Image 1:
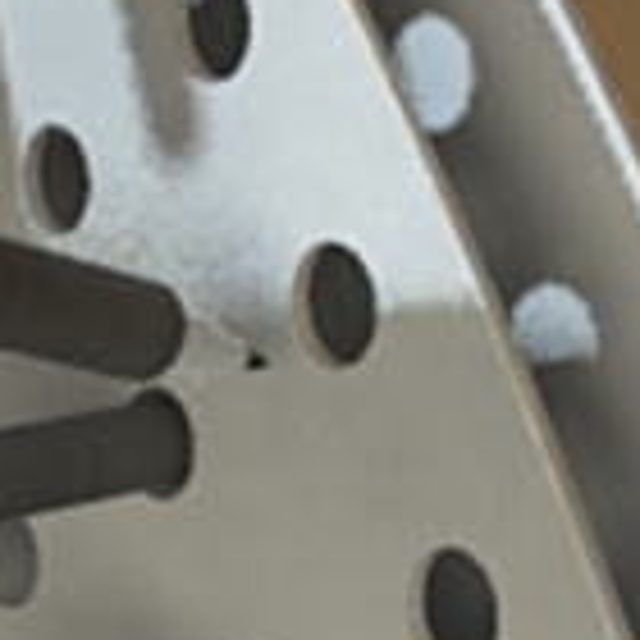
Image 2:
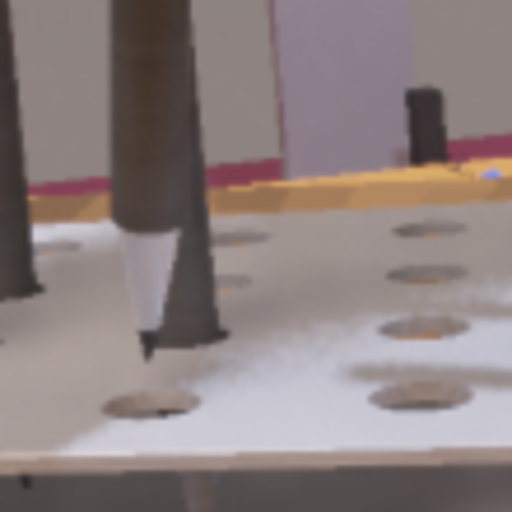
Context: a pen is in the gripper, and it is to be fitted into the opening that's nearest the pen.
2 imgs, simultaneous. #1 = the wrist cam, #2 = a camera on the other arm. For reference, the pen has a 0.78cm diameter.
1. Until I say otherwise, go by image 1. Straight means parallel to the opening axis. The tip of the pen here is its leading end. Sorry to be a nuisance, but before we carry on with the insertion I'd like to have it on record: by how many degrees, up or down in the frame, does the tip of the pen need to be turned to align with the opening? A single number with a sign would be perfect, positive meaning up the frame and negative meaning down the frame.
+14°
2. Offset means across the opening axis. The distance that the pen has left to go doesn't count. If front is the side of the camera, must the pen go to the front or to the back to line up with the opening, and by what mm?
To the front, 6.4 mm.
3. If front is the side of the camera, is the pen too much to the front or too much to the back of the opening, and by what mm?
Too much to the back, 6.4 mm.
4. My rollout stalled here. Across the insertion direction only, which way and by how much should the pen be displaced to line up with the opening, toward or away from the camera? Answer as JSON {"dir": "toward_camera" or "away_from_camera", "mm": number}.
{"dir": "toward_camera", "mm": 6.4}
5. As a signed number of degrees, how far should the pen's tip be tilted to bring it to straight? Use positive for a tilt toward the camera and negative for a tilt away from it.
+16°
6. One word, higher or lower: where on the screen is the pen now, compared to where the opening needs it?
lower
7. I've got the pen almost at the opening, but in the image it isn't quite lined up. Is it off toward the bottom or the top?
bottom
